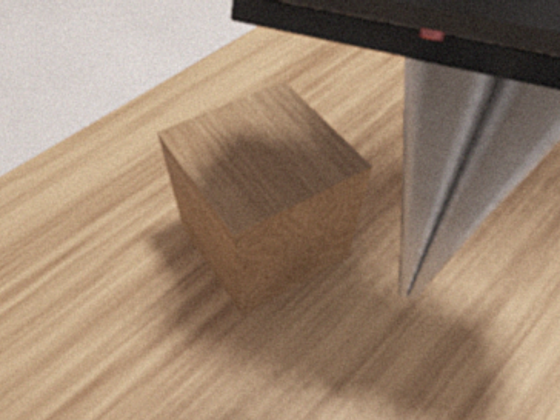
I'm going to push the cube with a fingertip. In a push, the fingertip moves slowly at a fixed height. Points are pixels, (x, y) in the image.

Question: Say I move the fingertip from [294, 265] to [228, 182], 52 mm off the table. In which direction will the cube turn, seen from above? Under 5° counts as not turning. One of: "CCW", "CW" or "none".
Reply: CW
